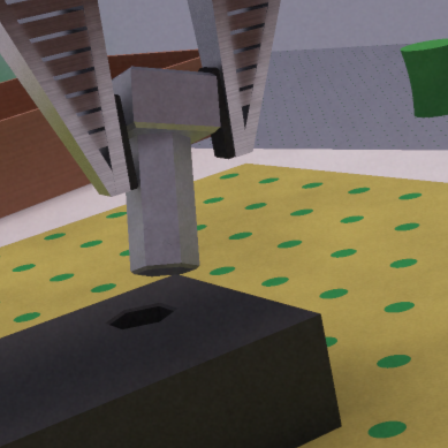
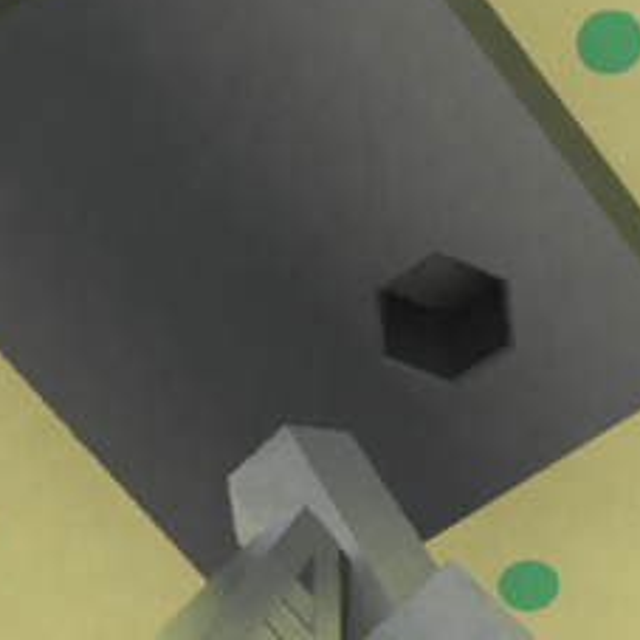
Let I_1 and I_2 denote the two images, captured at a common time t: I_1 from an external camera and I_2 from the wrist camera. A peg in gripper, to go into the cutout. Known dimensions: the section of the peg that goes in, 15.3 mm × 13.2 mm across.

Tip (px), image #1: [165, 271]
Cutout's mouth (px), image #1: [141, 315]
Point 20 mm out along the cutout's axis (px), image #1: [124, 234]
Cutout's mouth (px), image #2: [443, 321]
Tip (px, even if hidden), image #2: [291, 480]
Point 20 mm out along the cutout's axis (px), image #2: [450, 428]
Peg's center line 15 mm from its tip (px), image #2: [348, 579]
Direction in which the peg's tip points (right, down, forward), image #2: [-0.42, -0.32, 0.85]
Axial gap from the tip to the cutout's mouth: 14 mm
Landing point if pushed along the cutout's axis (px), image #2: [299, 402]
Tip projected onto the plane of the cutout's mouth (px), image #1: [177, 331]
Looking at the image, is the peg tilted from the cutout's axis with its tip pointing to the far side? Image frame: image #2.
No
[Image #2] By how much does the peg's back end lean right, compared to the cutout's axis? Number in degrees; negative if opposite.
+25
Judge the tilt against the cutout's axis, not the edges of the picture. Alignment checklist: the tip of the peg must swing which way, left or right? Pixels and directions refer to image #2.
right
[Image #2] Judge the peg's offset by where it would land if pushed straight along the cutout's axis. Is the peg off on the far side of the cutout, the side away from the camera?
Yes
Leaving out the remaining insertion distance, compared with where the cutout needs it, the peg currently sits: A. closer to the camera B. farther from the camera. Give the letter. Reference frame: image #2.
B
